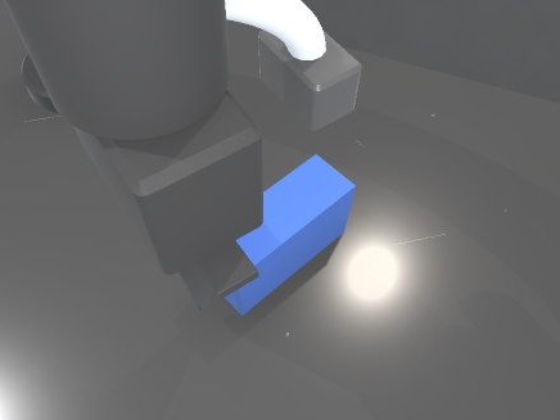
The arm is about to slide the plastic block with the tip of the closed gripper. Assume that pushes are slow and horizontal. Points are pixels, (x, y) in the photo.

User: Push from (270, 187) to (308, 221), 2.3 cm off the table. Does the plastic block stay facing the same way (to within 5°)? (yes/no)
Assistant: no
